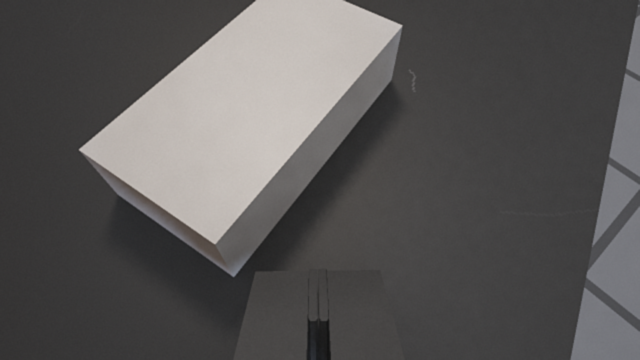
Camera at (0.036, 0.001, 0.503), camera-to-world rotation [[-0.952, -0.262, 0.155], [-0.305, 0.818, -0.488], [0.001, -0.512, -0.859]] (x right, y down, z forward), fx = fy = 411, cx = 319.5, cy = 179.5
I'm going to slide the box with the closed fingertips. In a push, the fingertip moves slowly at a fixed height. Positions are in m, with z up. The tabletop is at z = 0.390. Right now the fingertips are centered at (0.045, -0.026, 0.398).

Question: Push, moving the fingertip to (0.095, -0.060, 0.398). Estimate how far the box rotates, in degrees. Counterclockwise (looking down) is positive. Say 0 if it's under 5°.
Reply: -46
